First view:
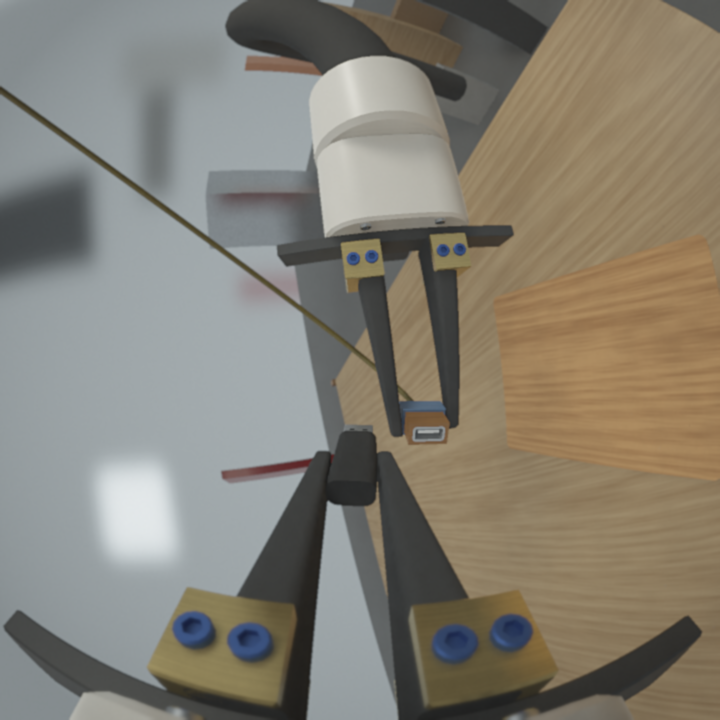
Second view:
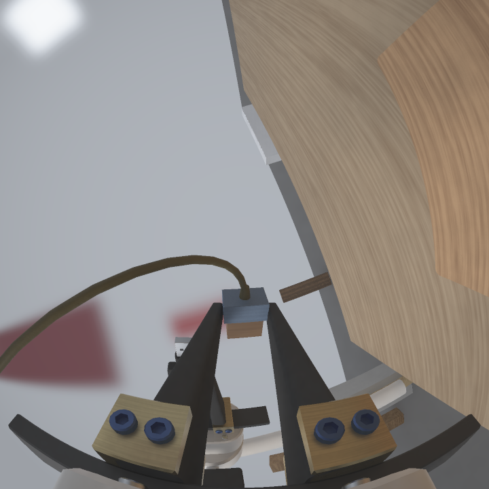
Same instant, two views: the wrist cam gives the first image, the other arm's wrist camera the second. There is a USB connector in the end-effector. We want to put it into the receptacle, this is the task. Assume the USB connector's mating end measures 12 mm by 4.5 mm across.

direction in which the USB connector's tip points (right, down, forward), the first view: [0.04, -0.17, 0.98]
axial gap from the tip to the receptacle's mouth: 1.9 mm
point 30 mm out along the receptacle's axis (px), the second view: (241, 361)
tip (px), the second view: (185, 339)
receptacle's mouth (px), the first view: (428, 434)
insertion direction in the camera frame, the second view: [0.03, -0.90, -0.43]

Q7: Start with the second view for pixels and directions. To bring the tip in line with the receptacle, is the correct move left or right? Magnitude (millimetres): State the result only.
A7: right, 31.2 mm

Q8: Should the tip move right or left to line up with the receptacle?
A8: right
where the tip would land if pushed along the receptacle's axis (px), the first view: (359, 427)
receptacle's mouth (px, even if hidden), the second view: (243, 330)
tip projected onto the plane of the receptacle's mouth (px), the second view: (185, 337)
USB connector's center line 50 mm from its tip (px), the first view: (351, 492)

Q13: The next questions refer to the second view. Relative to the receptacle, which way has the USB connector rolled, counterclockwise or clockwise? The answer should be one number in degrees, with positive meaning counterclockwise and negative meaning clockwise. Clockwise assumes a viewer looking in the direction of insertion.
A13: 0
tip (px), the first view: (359, 429)

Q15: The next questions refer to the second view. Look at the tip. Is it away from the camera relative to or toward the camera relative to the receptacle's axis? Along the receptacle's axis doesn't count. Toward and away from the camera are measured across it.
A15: toward

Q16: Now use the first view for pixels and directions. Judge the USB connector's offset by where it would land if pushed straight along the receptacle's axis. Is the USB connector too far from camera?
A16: No

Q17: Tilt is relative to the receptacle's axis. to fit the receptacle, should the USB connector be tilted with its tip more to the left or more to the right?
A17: left

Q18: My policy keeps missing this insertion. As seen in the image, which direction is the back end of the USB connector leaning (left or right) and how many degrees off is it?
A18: Left, 2 degrees

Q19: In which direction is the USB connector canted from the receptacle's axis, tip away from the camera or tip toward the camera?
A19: away
